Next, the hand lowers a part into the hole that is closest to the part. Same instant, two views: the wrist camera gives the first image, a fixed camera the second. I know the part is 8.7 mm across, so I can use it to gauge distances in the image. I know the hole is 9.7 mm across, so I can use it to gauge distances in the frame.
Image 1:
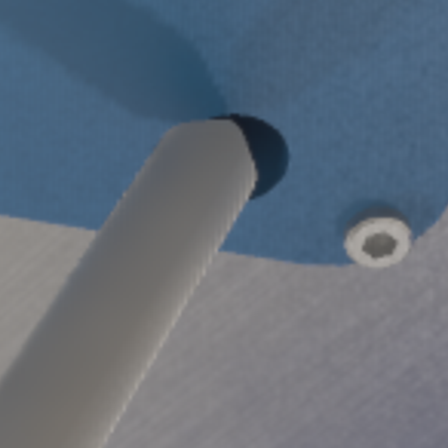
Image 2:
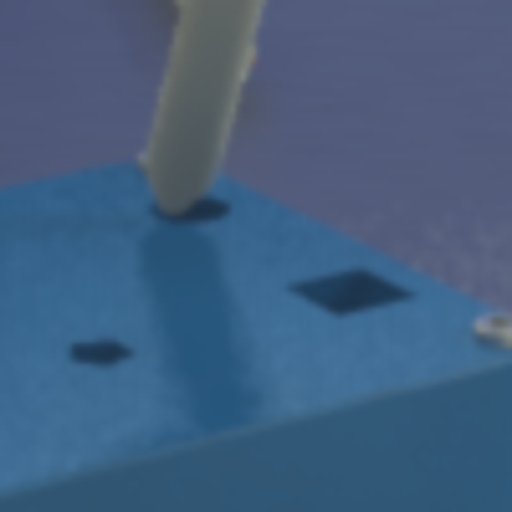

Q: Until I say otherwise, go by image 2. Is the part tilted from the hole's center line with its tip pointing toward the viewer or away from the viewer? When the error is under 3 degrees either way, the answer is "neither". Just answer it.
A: away
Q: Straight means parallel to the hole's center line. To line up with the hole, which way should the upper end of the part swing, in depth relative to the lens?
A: Away from the lens
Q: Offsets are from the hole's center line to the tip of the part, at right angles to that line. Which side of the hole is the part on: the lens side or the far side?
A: the lens side
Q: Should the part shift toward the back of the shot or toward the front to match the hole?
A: Toward the back
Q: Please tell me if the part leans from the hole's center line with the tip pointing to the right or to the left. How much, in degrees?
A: left, 12 degrees
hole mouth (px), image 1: (232, 159)
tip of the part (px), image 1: (225, 135)
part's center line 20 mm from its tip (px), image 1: (142, 266)
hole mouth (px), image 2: (190, 209)
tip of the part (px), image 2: (171, 205)
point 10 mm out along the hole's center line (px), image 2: (189, 129)
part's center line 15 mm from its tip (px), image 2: (197, 104)
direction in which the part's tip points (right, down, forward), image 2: [-0.19, 0.74, 0.64]
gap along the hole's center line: 1.7 mm
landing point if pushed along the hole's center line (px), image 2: (171, 218)
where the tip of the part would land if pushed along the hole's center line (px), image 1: (224, 123)
